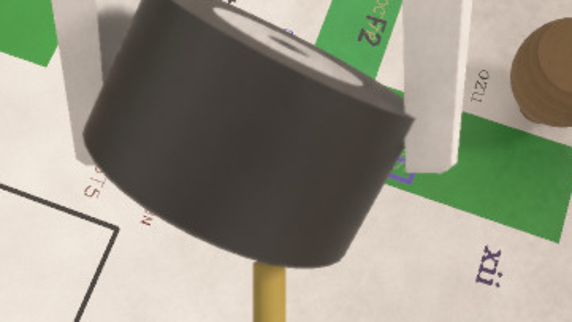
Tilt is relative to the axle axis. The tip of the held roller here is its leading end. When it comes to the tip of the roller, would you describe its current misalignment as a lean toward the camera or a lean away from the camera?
Away
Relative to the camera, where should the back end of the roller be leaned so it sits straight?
Away from the camera
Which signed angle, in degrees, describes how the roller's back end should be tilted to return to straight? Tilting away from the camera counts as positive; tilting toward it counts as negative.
+14.3°
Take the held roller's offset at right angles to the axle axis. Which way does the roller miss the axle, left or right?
left
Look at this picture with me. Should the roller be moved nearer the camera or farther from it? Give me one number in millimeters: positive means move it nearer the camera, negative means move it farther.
-5 mm
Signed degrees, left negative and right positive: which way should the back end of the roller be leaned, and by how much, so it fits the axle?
-25.8°
